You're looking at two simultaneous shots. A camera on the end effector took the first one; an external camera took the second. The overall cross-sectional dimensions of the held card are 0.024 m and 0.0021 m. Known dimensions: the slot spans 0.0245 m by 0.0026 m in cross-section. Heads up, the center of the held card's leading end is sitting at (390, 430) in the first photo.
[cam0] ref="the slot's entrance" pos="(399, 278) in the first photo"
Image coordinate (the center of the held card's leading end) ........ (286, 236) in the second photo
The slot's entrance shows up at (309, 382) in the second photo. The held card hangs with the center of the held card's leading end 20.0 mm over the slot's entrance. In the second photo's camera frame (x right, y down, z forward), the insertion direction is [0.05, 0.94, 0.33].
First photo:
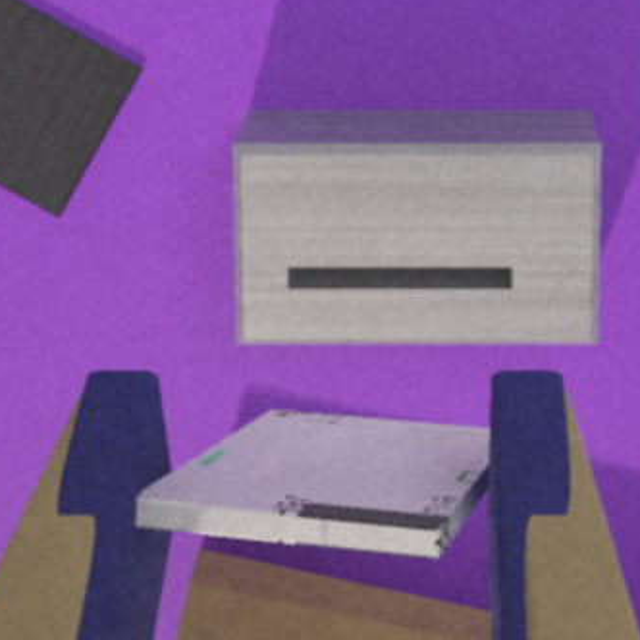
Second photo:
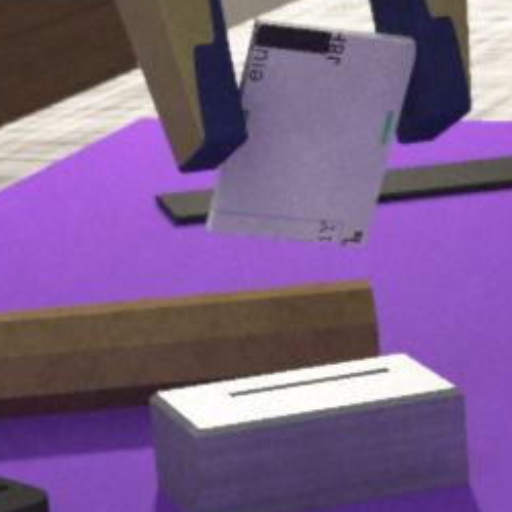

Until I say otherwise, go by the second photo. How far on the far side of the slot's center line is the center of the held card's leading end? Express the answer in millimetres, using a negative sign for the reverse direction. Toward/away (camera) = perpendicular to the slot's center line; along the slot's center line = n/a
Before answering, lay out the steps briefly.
The second photo: leading end at (286, 236), slot at (309, 382)
The first photo: leading end at (390, 430), slot at (399, 278)
Let g be the gap along the axis, d the offset away from the second photo's camera, and s the offset to the right in the second photo
s ≈ -1.8 mm
In the second photo it looks 21.1 mm out along the axis: 0.96 g + 0.27 d = 21.1
In the first photo it looks 14.1 mm out along the axis: 0.38 g + 0.9 d - 0.22 s = 14.1
Solving: g = 20.1 mm, d = 6.7 mm
Answer: 6.7

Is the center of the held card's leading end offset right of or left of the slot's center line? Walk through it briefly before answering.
Leading end at (286, 236), slot at (309, 382)
Gap along the axis ≈ 20.0 mm
Pushed straight in, it lands at (296, 370)
Its miss has a component of 12.6 px left
Scale that way ≈ 6.9 px/mm
Offset = 12.6 / 6.9 = 1.8 mm
Answer: Left

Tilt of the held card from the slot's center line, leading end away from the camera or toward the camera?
Away

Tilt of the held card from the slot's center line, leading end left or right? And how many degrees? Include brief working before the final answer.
Leading end at (286, 236)
30 mm back along its center line: (334, 43)
If it were straight, that would be at (270, 28)
The difference has a component of 62.7 px right
At about 7.14 px/mm, that's 62.7 / 7.14 = 8.8 mm
Its back end leans asin(8.8 / 30) = 17° that way, so its leading end points left
Answer: 17° left

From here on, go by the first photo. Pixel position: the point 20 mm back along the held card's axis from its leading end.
(328, 485)

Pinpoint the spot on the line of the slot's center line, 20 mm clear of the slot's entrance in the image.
(394, 360)

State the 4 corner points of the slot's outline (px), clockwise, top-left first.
(287, 266), (512, 266), (512, 289), (287, 289)

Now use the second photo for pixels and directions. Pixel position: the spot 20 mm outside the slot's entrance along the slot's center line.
(299, 246)

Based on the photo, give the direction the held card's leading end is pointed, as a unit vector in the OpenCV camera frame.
[-0.26, 0.85, 0.45]

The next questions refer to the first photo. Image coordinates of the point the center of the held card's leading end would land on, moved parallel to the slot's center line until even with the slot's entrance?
(396, 339)

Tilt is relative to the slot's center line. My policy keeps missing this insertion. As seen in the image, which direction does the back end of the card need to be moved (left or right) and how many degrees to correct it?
Right, 14 degrees

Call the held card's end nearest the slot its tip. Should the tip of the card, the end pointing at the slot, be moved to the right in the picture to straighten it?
No
